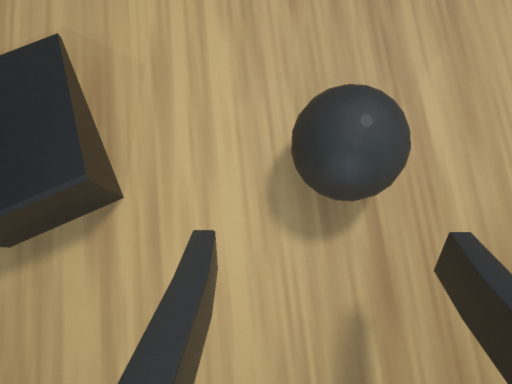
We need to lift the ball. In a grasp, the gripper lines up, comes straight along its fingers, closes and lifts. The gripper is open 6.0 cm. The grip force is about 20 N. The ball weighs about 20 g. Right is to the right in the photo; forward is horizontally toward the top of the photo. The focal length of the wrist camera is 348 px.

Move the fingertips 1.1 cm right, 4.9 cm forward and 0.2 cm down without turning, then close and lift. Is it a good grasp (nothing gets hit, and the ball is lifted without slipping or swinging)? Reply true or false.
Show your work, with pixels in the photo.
Open fingertips: [259, 87] and [457, 89]
Their height above the table: 3.9 cm
Way in: clear.
The fingers overlap it by 0.8 cm from their tips.
They meet a corner or a slope.
That's too steep for friction to hold.
Answer: false

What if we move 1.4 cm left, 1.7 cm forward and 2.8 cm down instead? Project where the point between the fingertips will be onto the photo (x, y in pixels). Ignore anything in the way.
[271, 206]

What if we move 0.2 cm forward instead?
[328, 242]

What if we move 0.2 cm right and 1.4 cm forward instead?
[335, 201]

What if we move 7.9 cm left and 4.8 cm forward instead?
[53, 85]
